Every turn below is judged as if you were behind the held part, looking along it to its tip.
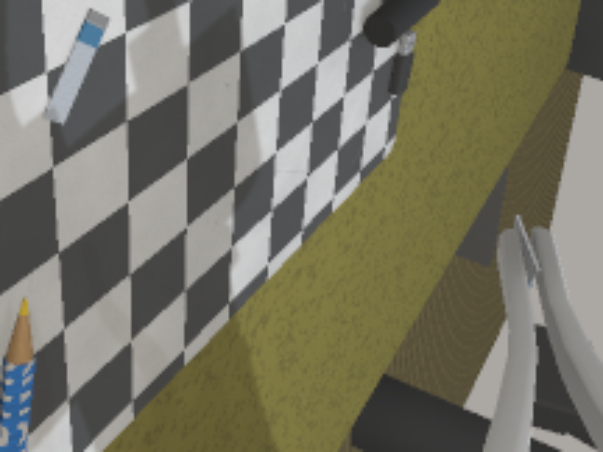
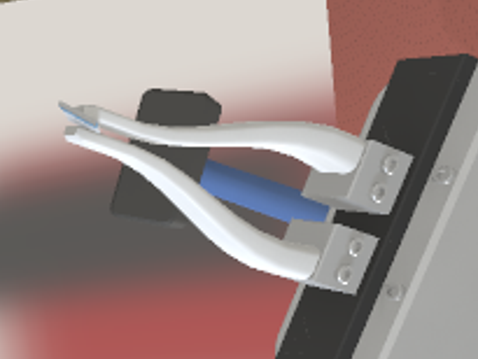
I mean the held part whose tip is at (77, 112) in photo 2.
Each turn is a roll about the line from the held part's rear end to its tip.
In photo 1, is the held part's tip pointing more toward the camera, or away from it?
Away
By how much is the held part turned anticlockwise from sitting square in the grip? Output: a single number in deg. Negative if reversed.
16.6
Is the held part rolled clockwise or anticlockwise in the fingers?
Anticlockwise
